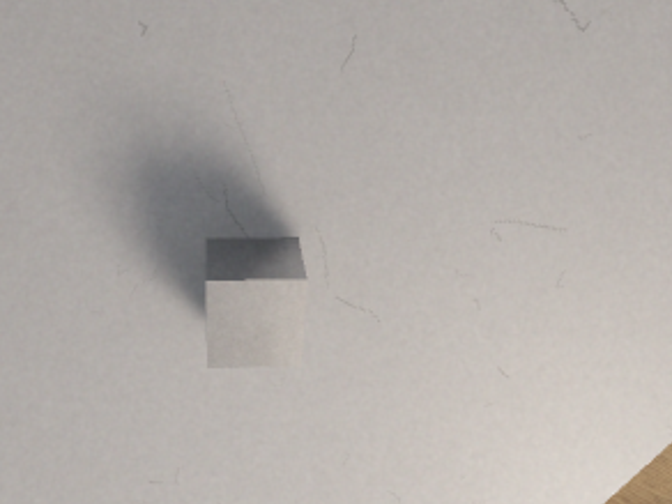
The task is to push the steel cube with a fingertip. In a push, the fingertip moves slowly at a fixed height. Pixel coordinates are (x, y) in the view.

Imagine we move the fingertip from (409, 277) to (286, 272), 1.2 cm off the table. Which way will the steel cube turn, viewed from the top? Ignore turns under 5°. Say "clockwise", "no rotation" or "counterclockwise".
counterclockwise
